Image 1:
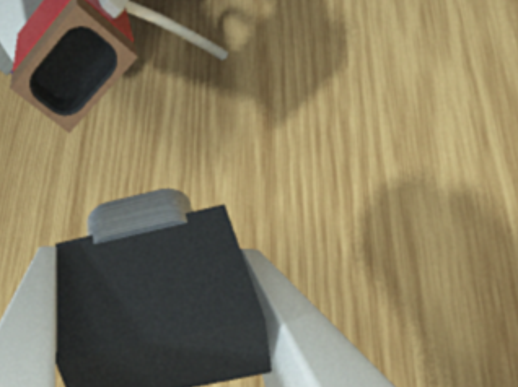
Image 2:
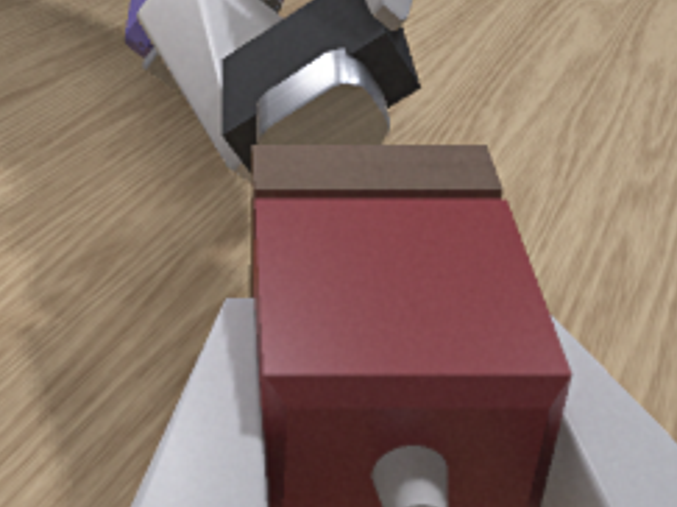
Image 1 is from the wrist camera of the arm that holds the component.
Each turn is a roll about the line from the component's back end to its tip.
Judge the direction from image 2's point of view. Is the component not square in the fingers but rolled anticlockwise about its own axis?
no
